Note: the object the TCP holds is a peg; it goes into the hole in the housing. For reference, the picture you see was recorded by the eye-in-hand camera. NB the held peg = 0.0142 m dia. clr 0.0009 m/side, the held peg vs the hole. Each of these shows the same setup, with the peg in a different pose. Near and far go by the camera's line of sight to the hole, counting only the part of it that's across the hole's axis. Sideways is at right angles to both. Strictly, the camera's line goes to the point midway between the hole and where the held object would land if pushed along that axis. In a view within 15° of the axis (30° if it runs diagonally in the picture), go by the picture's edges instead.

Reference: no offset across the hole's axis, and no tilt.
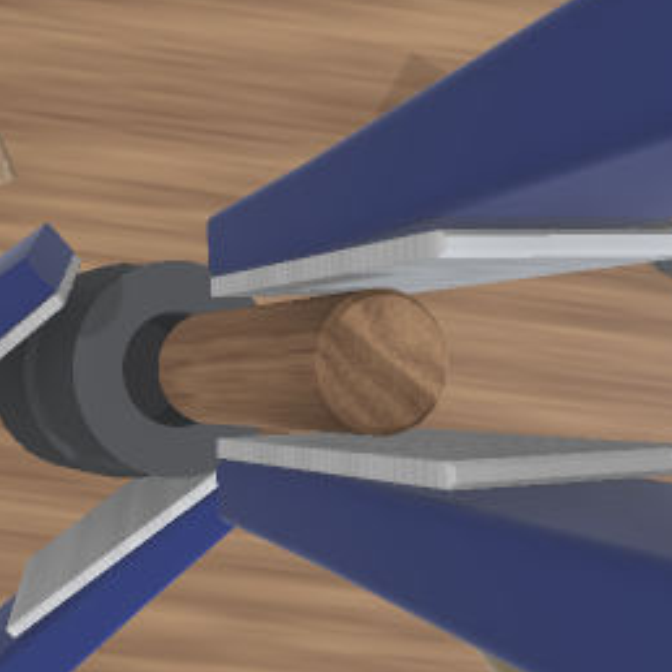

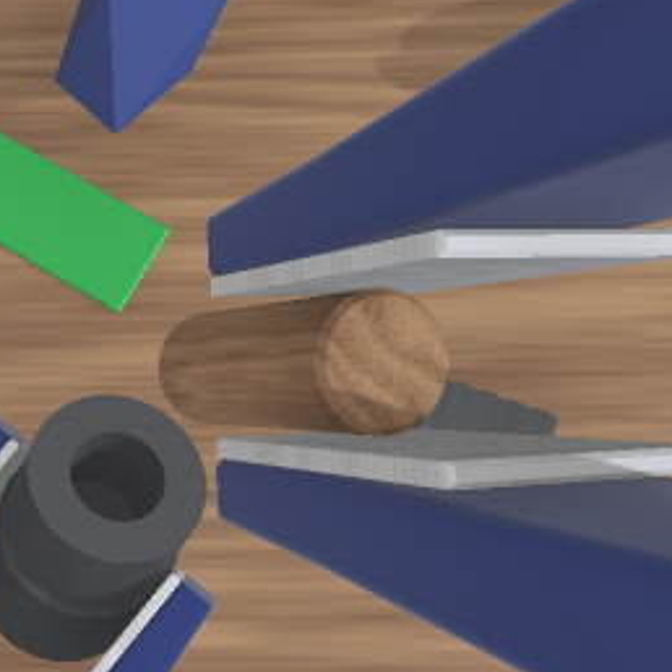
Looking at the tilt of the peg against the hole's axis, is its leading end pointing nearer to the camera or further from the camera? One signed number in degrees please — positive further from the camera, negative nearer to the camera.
23
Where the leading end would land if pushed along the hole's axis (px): [120, 513]

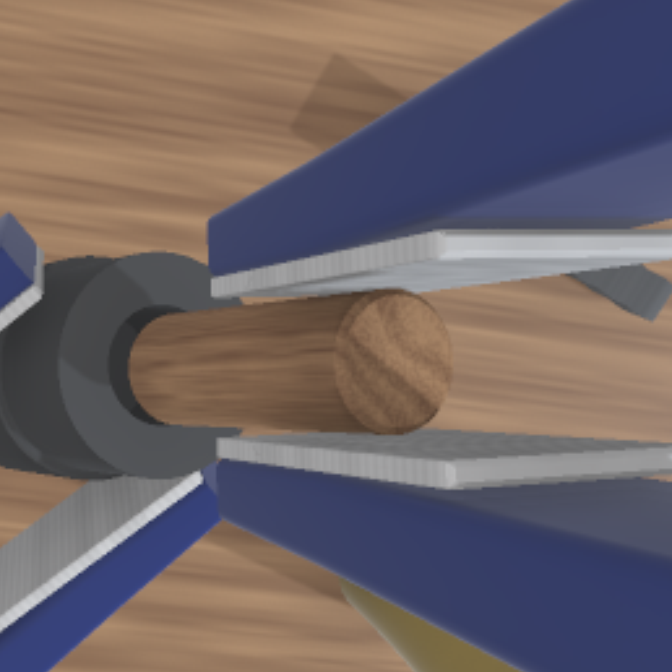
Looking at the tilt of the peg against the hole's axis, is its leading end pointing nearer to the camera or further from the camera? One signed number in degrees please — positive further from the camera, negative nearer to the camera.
0
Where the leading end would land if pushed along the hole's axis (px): [159, 369]

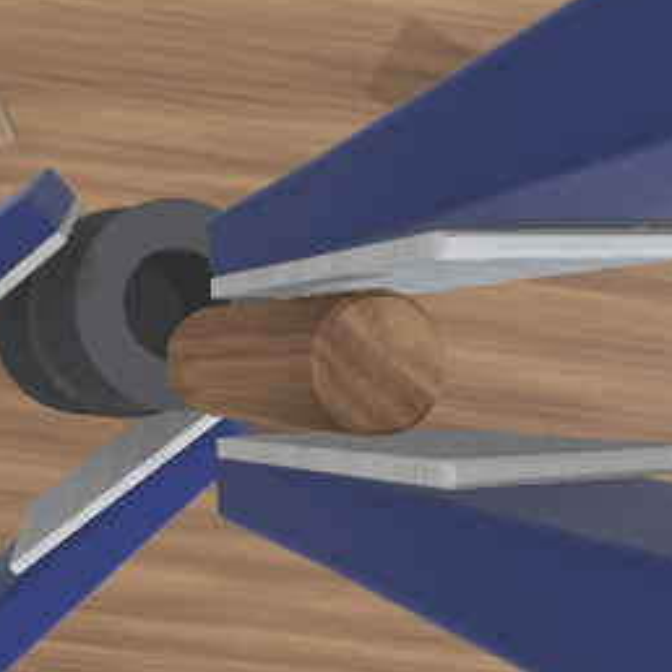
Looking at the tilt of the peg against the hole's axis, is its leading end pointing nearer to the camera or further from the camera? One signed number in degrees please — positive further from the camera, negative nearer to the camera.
2
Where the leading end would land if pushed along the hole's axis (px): [177, 363]

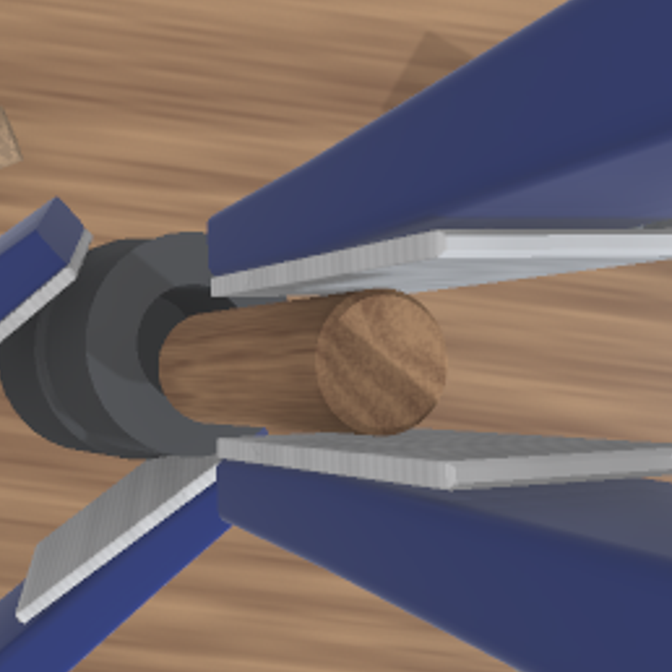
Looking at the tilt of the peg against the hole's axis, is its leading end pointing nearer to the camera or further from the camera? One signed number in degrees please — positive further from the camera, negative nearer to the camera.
0
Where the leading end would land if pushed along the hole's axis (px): [194, 368]

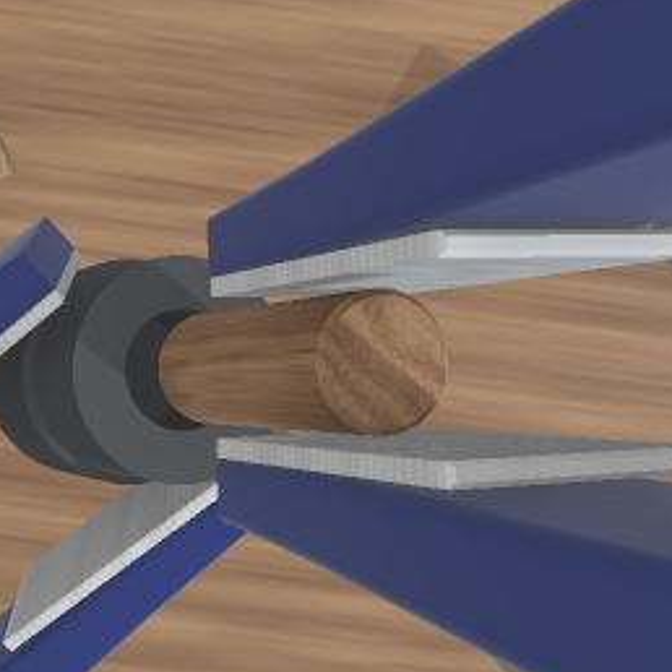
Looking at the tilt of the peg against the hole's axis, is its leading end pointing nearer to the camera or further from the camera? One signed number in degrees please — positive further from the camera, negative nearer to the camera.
0
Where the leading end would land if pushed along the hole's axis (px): [201, 368]

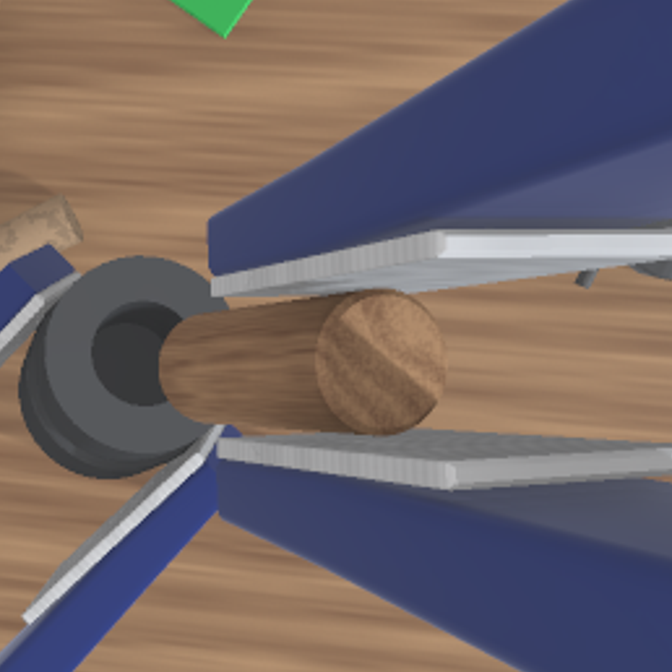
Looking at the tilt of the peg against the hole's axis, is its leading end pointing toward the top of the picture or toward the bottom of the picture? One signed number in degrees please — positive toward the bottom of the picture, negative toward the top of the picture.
-7
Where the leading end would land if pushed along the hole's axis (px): [173, 392]

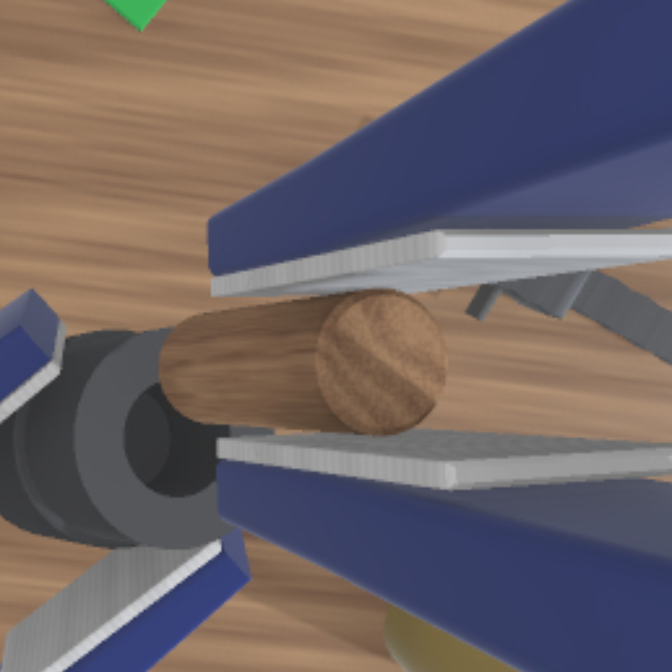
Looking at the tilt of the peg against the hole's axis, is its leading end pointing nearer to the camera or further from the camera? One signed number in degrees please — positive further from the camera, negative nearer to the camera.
5
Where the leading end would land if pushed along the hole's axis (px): [178, 371]
